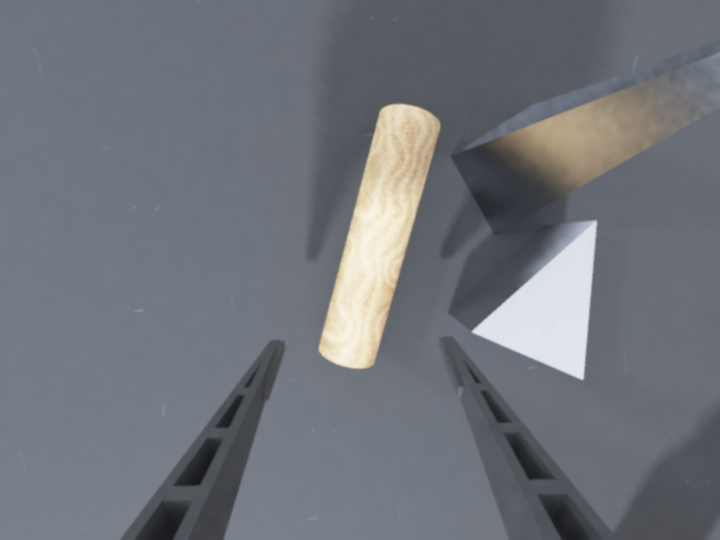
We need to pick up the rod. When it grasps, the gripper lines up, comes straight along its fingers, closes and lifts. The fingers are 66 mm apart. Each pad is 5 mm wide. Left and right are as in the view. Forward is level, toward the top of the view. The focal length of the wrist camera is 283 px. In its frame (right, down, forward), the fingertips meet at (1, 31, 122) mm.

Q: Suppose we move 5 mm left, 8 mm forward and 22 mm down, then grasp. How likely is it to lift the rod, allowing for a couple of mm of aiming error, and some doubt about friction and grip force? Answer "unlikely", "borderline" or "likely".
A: borderline
